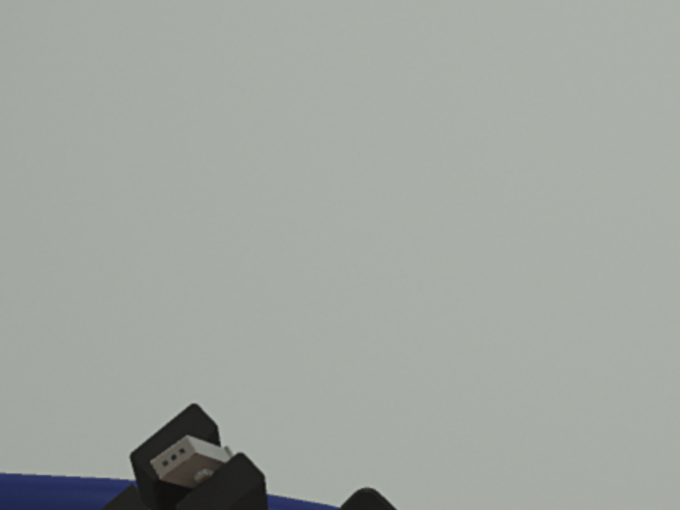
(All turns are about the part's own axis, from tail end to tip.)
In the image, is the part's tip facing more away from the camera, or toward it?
toward

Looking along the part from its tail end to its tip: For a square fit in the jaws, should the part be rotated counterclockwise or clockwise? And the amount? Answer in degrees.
11° clockwise

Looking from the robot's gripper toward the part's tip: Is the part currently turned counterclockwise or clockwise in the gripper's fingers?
counterclockwise
